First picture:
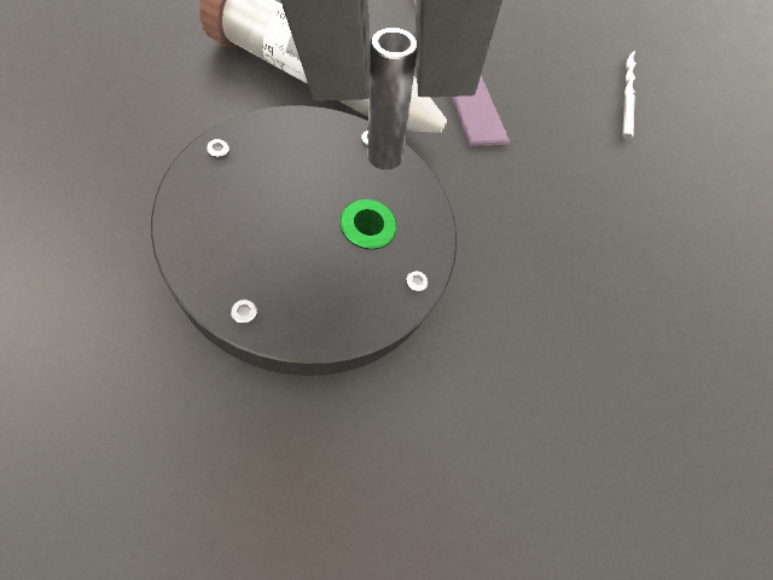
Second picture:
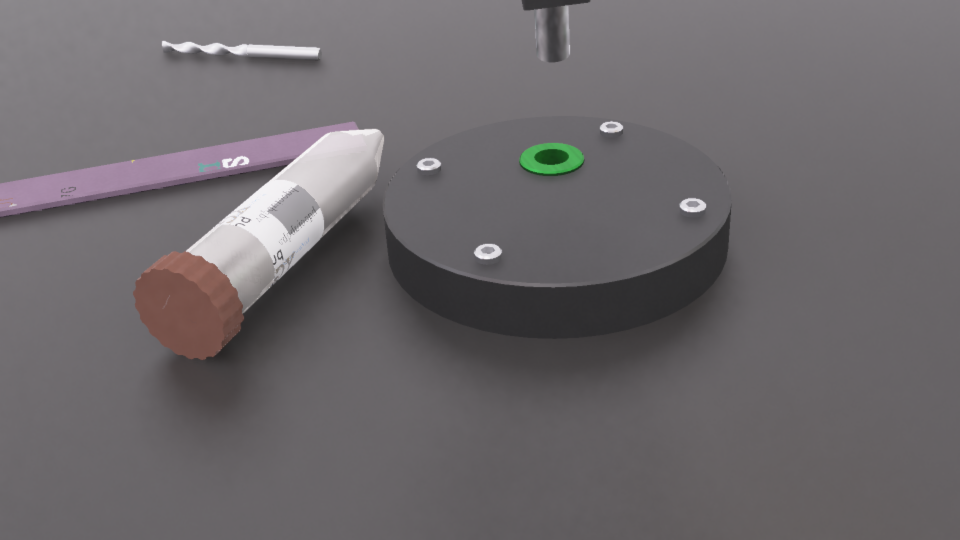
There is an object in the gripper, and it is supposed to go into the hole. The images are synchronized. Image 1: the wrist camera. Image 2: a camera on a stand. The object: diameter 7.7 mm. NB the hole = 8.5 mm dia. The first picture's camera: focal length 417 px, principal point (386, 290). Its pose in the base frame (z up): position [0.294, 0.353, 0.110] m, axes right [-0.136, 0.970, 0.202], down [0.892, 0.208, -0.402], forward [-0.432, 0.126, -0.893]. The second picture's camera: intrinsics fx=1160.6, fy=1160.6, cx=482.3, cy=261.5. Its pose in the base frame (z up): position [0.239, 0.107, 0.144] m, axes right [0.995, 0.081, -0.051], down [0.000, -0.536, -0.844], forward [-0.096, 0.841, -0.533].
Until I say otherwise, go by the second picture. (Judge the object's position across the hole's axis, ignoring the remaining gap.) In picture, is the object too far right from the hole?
Yes

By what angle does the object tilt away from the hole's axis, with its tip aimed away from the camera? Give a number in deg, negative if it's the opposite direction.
+8

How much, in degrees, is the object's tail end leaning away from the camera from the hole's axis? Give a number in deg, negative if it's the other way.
-8

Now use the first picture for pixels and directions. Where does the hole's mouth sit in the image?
(369, 222)

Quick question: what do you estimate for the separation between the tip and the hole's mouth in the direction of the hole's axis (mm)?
27.0

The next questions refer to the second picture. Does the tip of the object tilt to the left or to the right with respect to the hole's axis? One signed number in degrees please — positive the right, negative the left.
+1

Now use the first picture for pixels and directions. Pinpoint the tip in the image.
(385, 155)

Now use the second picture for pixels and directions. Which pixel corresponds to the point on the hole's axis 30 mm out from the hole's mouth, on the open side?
(549, 39)

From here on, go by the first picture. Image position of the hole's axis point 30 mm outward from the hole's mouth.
(392, 143)

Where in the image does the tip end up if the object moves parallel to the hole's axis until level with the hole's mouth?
(365, 224)

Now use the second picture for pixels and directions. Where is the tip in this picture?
(553, 53)

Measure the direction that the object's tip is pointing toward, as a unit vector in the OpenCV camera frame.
[0.08, 0.76, 0.65]

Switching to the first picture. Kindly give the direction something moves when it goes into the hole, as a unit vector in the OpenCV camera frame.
[-0.20, 0.40, 0.89]

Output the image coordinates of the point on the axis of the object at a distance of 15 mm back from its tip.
(390, 95)

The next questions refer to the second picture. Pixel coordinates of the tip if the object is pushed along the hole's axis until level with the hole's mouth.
(555, 158)

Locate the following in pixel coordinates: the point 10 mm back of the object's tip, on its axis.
(551, 14)

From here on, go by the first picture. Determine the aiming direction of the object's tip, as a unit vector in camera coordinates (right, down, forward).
[-0.06, 0.44, 0.90]

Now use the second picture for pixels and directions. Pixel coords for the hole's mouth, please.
(551, 156)

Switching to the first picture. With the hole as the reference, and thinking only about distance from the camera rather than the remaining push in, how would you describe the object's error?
Closer to the camera than the target

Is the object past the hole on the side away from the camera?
No

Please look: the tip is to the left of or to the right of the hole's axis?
left

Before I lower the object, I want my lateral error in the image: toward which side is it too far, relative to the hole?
The left.
